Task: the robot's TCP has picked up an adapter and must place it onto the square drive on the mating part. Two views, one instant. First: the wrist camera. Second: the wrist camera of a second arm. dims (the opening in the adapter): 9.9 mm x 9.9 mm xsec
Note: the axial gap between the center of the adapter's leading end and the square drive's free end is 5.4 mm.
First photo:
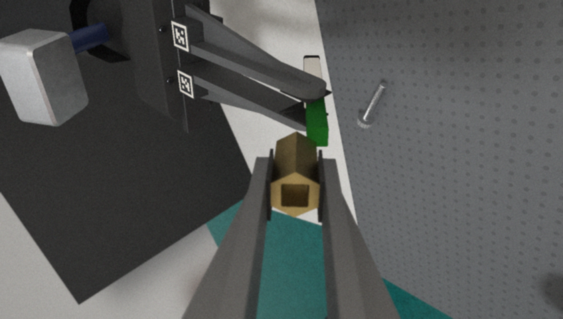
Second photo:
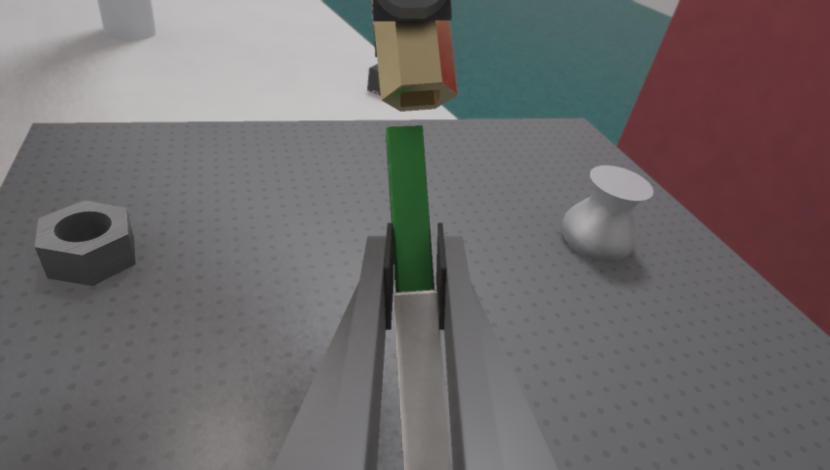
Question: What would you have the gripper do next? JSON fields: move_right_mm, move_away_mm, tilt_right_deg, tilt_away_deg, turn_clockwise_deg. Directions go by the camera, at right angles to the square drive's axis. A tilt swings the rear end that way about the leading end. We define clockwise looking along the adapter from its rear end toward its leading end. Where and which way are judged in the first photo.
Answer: {"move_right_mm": 9.4, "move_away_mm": -3.5, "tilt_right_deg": 0, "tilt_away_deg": 2, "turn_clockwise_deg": -2}

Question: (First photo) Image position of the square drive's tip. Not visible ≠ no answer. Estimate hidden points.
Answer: (317, 137)

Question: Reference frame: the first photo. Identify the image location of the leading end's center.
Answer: (296, 151)

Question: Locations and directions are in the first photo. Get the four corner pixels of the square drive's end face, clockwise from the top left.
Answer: (306, 127), (328, 127), (328, 146), (306, 146)

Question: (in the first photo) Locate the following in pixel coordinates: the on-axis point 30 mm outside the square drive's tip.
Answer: (320, 176)

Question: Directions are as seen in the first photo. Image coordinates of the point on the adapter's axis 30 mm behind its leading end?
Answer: (294, 191)

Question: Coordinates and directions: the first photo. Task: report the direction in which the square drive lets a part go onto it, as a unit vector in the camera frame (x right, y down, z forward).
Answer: [0.05, -0.52, 0.85]

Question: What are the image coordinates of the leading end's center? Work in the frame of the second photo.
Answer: (419, 98)

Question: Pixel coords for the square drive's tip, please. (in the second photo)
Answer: (403, 132)

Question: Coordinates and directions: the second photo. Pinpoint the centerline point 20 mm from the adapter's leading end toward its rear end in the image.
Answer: (412, 24)

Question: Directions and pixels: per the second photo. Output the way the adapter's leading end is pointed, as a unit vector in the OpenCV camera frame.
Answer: [0.10, 0.99, -0.12]

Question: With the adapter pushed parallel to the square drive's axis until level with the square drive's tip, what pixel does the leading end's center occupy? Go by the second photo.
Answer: (421, 119)

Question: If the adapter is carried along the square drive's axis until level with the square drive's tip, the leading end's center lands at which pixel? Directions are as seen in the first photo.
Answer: (296, 145)

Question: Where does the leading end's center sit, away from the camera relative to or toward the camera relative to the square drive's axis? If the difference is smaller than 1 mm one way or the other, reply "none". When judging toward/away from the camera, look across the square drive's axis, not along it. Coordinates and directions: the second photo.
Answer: toward

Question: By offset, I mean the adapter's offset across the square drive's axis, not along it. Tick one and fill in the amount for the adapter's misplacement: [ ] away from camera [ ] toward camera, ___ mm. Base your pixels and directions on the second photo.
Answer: Toward camera, 9 mm
